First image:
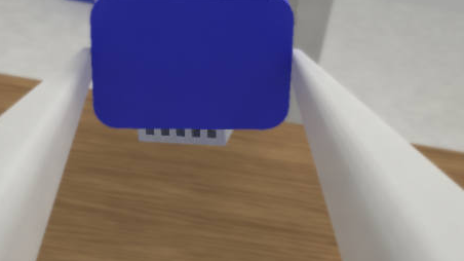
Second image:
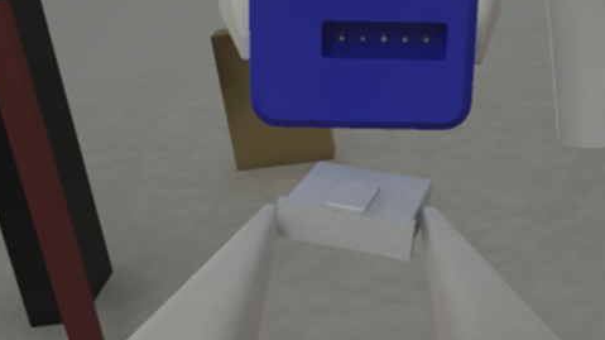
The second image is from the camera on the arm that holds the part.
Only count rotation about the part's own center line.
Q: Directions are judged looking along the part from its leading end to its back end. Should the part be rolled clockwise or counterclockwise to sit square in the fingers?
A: clockwise

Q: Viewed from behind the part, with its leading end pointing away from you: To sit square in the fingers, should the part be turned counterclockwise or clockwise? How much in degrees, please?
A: counterclockwise, 4°
